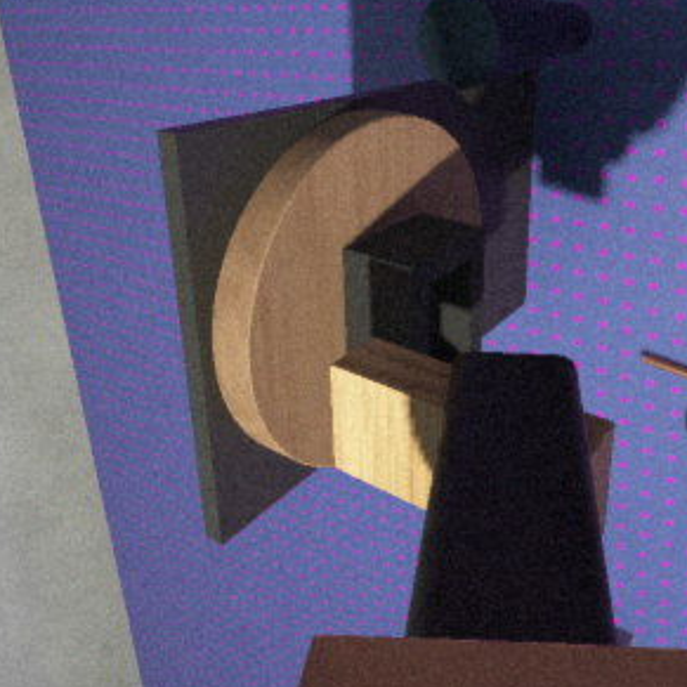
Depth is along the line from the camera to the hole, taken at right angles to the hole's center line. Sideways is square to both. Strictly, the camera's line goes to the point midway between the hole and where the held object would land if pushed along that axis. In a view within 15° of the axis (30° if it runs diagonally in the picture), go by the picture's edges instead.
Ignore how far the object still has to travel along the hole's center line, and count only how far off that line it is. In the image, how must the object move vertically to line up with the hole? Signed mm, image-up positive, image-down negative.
+23 mm
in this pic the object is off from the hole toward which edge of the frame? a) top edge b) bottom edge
b
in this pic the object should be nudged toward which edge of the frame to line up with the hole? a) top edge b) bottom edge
a
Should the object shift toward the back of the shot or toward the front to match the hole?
Toward the back
